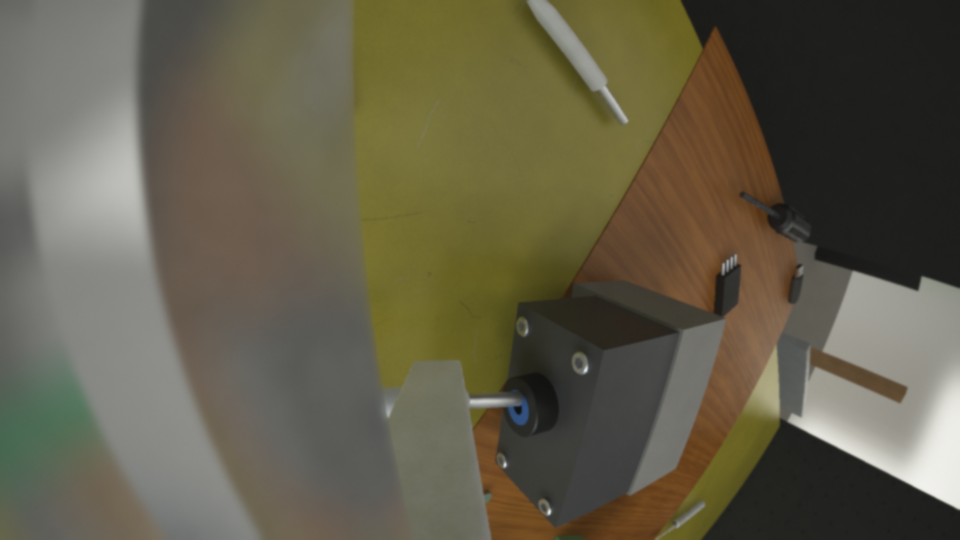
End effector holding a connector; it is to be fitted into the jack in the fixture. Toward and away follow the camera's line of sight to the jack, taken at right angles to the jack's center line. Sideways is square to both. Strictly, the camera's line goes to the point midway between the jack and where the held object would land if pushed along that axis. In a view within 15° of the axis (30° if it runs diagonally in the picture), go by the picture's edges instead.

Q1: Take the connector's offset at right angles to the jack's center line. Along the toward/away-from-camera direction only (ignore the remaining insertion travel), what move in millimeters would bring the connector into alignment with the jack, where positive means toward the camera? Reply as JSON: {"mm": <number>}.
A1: {"mm": -3}

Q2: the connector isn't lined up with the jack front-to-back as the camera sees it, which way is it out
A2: forward, toward the camera

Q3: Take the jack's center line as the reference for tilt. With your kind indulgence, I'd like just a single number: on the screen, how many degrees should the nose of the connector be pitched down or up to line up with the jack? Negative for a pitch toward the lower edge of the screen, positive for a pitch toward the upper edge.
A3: +7°

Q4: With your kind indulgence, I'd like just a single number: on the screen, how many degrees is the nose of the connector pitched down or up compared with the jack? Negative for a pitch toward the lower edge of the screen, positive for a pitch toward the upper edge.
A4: -7°

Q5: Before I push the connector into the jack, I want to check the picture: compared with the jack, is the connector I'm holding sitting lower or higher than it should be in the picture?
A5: higher

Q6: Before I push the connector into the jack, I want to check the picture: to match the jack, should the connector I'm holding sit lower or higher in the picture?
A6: lower

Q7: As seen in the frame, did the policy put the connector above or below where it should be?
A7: Above

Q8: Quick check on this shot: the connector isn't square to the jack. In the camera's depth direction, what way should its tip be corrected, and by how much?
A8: Toward the camera, 6°

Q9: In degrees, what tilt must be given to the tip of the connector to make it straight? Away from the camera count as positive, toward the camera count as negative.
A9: -6°

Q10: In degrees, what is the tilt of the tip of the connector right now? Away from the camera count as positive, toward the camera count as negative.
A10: +6°
